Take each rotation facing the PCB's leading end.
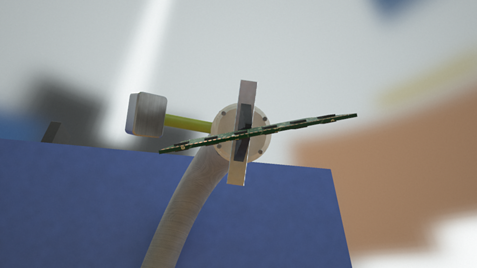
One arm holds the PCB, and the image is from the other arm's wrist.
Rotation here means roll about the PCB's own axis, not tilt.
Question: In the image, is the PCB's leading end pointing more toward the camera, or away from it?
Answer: toward
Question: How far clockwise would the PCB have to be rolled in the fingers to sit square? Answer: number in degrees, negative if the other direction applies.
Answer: +18
